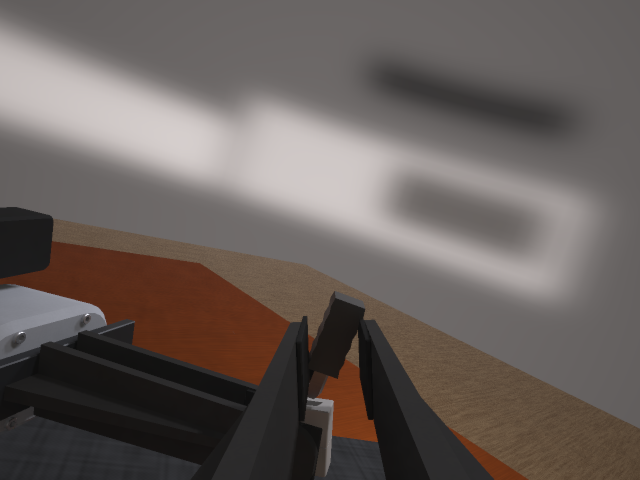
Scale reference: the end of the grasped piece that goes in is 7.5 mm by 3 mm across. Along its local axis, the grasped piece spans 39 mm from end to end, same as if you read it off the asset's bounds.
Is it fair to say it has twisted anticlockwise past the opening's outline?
Yes

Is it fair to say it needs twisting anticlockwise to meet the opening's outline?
No

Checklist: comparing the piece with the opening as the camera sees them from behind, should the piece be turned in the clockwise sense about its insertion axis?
Yes

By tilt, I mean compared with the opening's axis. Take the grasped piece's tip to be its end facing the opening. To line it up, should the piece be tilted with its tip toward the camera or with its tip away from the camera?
Tilt it 6° with its tip toward the camera.

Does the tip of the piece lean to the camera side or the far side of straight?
It leans to the far side, by 6°.

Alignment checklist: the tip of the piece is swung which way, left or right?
left

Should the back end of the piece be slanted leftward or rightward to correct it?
It should be slanted leftward.

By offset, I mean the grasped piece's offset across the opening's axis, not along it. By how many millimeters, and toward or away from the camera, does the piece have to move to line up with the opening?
1.3 mm away from the camera.

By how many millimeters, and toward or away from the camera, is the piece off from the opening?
1.3 mm toward the camera.

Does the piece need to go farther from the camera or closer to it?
Farther from the camera, by 1.3 mm.
